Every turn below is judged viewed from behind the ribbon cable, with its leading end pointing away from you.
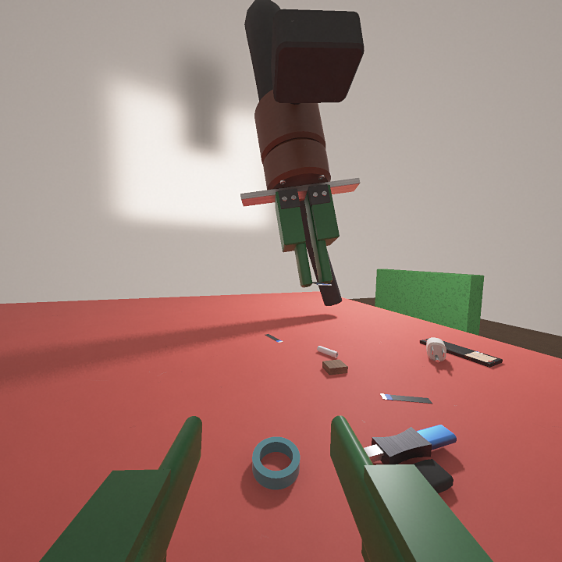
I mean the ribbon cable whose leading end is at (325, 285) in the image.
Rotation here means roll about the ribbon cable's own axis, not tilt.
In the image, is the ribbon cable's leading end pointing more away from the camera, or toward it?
Toward
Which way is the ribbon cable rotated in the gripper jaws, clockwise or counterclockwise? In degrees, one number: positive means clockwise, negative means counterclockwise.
-10
